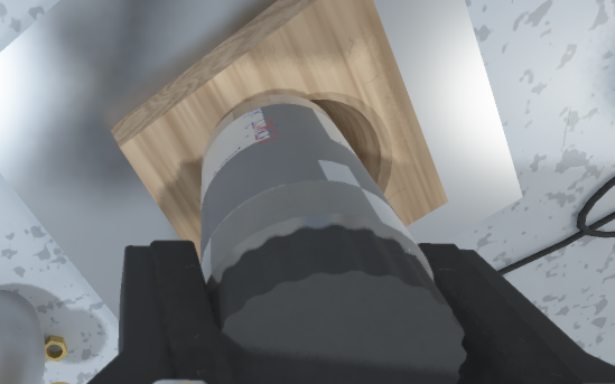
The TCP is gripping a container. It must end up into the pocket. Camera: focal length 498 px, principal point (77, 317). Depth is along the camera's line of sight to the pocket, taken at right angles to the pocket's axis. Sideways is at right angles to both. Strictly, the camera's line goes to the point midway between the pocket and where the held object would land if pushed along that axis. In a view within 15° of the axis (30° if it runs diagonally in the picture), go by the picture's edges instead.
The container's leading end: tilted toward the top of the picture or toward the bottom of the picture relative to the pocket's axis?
Up

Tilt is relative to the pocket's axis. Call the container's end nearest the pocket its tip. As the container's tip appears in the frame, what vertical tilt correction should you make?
Tip tilted down

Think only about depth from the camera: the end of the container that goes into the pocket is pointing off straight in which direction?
Away from the camera

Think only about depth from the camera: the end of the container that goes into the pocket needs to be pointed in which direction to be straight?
Toward the camera

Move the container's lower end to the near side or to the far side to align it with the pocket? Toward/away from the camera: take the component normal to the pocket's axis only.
Far side

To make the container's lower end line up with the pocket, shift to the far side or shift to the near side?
Far side
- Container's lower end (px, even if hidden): (267, 160)
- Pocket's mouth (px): (307, 182)
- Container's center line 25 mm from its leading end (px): (278, 199)
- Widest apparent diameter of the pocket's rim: 169 px
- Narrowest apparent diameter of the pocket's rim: 135 px
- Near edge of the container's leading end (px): (220, 131)
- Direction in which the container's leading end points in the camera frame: [0.20, -0.60, 0.78]
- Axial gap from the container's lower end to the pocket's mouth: 7.6 mm
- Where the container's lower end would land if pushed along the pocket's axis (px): (257, 155)
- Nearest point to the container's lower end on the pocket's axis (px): (318, 188)
